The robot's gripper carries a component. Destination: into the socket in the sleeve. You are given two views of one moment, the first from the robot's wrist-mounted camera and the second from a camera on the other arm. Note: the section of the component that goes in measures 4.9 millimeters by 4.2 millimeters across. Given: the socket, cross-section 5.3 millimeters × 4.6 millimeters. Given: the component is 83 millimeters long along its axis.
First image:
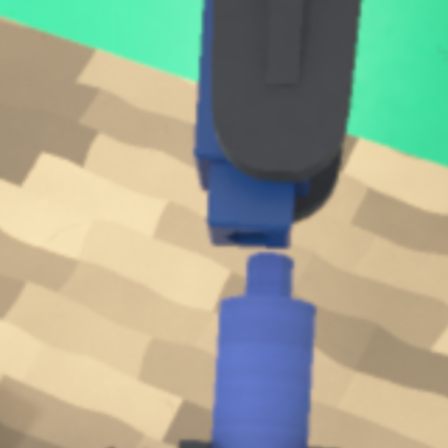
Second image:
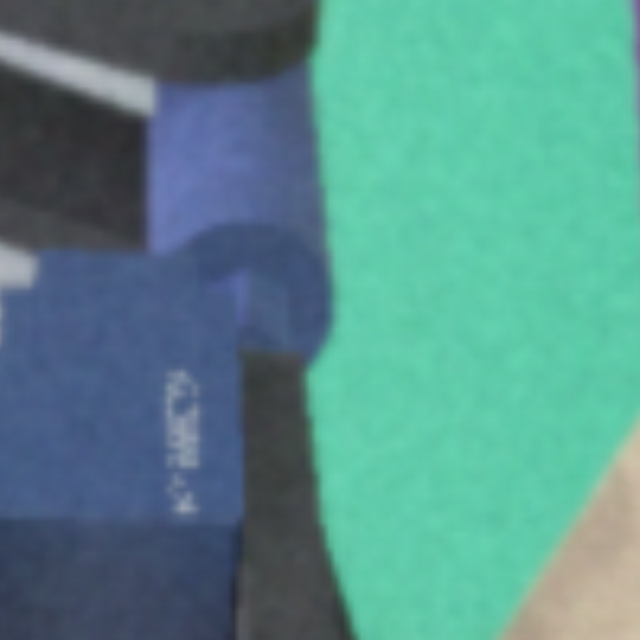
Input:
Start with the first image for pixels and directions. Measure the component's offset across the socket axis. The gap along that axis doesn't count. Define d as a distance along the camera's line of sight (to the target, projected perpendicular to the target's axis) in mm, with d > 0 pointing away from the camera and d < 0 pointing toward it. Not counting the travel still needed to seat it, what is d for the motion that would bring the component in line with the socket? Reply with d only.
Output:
-6.3
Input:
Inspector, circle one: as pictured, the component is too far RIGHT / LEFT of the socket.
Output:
Right
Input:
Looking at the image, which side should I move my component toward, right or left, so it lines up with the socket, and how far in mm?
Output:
Left, 2.3 mm
